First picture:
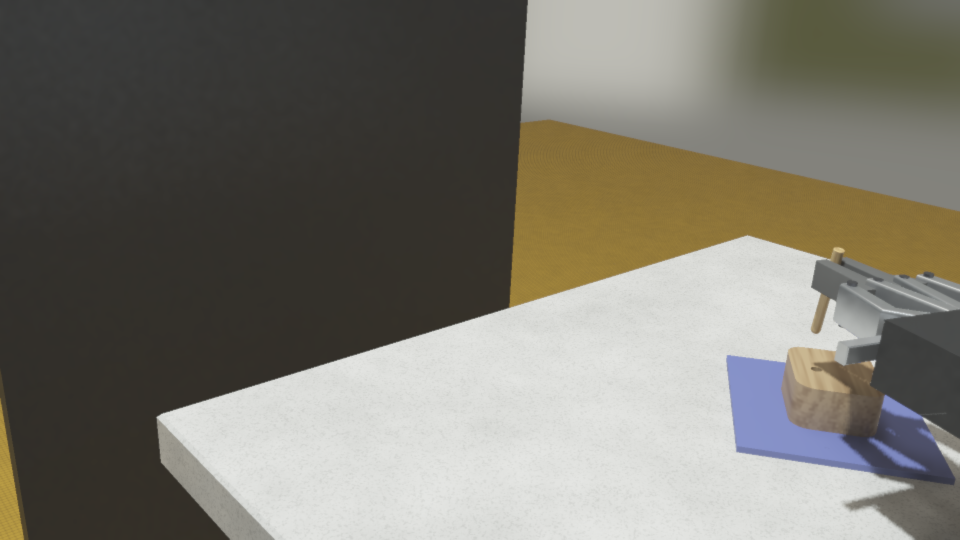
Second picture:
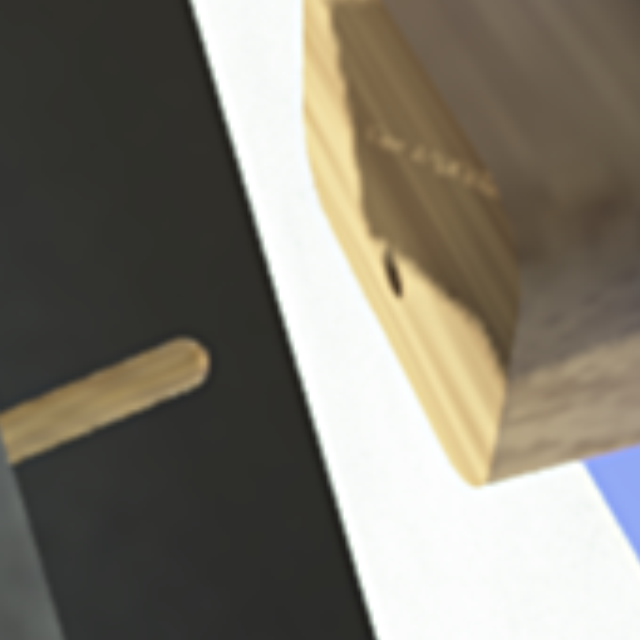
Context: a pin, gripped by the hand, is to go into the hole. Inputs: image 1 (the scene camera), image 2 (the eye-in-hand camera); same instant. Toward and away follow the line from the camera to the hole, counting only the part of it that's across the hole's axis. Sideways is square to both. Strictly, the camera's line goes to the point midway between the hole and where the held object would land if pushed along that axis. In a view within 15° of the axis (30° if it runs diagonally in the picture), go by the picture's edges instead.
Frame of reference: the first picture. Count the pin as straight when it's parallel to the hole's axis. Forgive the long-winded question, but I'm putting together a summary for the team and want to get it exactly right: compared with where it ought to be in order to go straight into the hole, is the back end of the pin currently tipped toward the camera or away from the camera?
Toward
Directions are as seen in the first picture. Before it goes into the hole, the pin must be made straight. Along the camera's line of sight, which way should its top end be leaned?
Away from the camera
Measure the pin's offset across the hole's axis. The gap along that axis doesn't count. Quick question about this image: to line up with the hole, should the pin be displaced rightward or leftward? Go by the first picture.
It should be displaced rightward.
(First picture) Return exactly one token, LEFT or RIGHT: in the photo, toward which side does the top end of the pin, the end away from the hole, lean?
RIGHT
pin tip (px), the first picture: (814, 333)
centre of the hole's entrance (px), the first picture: (816, 369)
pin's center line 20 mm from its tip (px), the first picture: (824, 300)
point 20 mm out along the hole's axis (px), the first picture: (823, 334)
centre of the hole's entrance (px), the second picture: (392, 273)
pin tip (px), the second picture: (204, 355)
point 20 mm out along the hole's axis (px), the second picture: (203, 327)
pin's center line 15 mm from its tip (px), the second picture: (76, 408)
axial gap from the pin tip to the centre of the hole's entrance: 20.3 mm
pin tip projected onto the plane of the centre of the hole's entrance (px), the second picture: (391, 301)
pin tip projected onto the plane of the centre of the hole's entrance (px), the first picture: (807, 368)
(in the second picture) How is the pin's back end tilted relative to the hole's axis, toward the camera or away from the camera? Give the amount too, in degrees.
8 degrees toward
